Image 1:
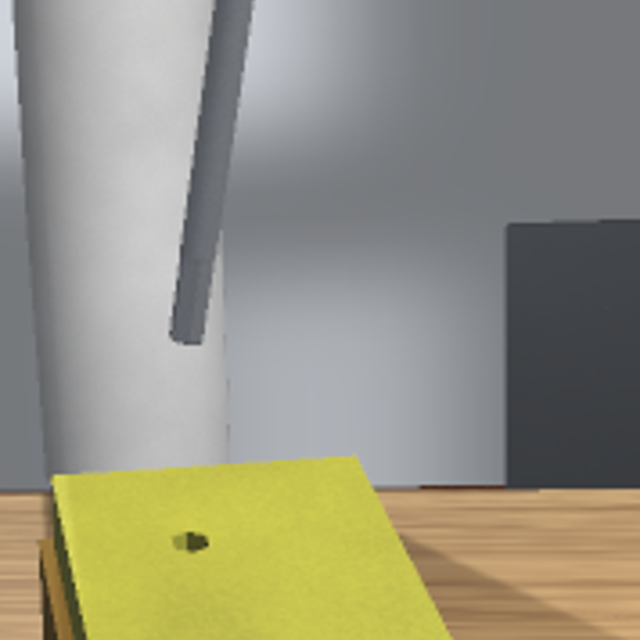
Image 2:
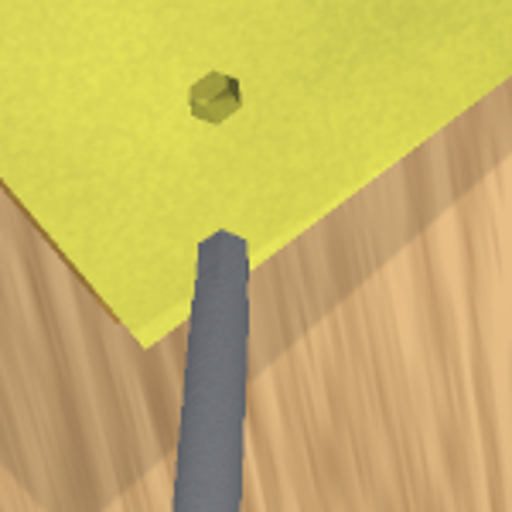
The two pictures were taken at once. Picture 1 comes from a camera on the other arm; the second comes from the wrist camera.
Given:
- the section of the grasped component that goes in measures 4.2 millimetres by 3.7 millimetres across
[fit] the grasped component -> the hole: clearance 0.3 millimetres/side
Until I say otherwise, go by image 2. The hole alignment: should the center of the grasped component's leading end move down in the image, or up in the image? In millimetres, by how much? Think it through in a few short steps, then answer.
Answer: Leading end at (223, 253), hole at (215, 97)
Gap along the axis ≈ 24.3 mm
Pushed straight in, it lands at (157, 140)
Its miss has a component of 39.0 px down in the image
Scale that way ≈ 11.07 px/mm
Offset = 39.0 / 11.07 = 3.5 mm
Final answer: Up, 3.5 mm

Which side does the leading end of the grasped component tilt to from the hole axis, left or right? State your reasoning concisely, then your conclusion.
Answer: Leading end at (223, 253)
30 mm back along its center line: (212, 429)
If it were straight, that would be at (329, 432)
The difference has a component of 114.2 px left
At about 14.81 px/mm, that's 114.2 / 14.81 = 7.7 mm
Its back end leans asin(7.7 / 30) = 15° that way, so its leading end points right
Final answer: Right

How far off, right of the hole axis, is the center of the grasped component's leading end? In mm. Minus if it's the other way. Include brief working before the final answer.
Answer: Leading end at (223, 253), hole at (215, 97)
Gap along the axis ≈ 24.3 mm
Pushed straight in, it lands at (157, 140)
Its miss has a component of 56.5 px left
Scale that way ≈ 11.54 px/mm
Offset = 56.5 / 11.54 = 4.9 mm
Final answer: -4.9
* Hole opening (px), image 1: (190, 542)
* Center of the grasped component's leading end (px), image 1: (185, 341)
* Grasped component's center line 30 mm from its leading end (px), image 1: (223, 73)
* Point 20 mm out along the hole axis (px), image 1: (193, 398)
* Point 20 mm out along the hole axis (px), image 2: (273, 185)
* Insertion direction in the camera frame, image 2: [-0.16, -0.42, 0.89]
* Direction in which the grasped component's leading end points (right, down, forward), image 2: [0.09, -0.41, 0.91]
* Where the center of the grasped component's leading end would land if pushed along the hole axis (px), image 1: (182, 516)
